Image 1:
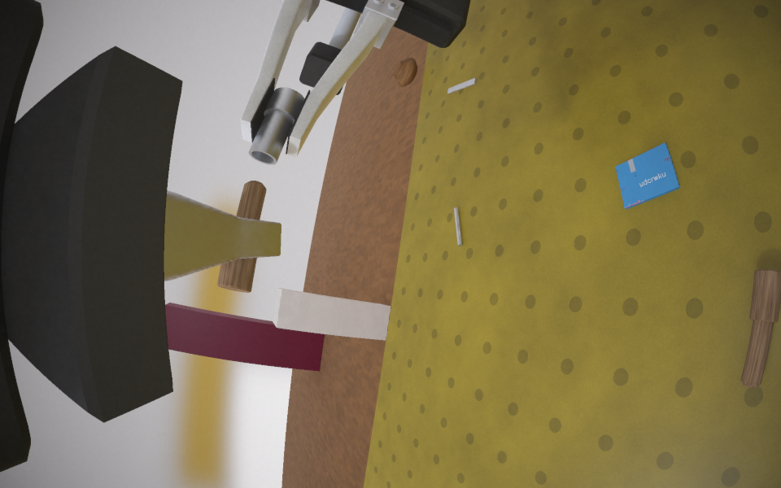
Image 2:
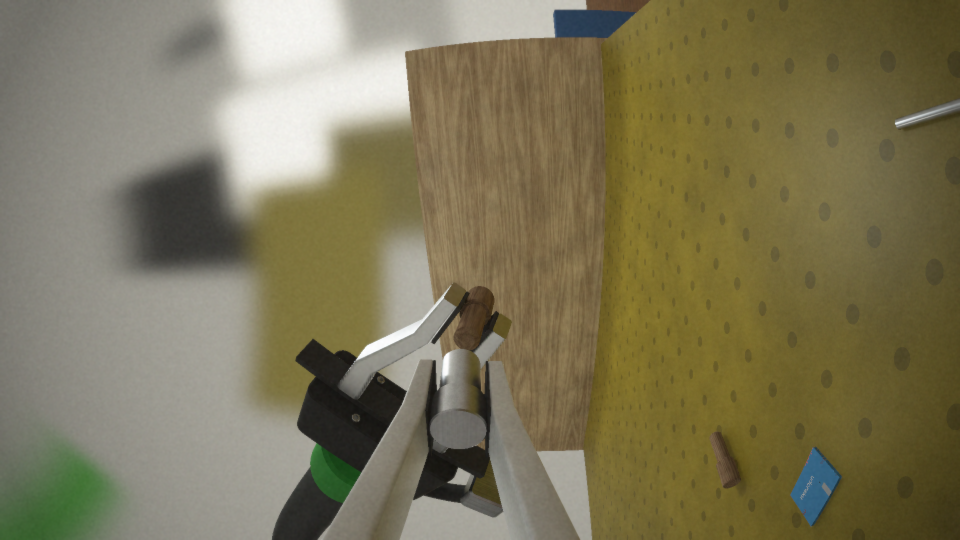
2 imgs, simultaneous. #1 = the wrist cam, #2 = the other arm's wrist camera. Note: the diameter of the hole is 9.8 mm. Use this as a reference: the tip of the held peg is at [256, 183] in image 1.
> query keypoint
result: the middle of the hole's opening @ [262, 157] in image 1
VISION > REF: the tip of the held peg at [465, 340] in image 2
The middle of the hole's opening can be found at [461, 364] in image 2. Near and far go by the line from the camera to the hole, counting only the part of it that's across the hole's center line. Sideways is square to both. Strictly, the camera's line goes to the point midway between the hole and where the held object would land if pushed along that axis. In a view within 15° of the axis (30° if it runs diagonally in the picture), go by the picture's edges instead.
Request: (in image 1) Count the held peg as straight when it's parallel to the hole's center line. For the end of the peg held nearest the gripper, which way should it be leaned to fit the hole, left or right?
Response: left
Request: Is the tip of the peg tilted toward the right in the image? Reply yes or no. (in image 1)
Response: no
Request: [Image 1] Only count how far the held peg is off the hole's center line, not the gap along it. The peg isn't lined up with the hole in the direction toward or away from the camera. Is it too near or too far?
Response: Too far
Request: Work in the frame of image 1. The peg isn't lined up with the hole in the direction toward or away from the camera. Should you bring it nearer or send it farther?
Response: Nearer
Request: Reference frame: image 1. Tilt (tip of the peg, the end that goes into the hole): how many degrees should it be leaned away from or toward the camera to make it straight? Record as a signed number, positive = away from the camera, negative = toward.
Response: -6.3°
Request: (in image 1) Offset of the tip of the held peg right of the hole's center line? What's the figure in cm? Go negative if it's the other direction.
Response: 0.2
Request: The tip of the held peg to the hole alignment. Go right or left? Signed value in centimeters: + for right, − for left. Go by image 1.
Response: -0.2
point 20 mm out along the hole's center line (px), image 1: [244, 203]
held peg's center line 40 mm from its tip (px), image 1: [234, 283]
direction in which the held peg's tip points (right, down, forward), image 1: [0.09, -0.96, 0.28]
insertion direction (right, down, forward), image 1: [0.25, -0.94, 0.24]
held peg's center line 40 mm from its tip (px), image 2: [479, 301]
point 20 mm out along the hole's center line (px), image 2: [462, 333]
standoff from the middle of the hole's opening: 1.0 cm
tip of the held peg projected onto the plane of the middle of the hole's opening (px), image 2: [465, 357]
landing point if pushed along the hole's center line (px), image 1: [265, 161]
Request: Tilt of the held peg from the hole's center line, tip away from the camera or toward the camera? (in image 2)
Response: toward
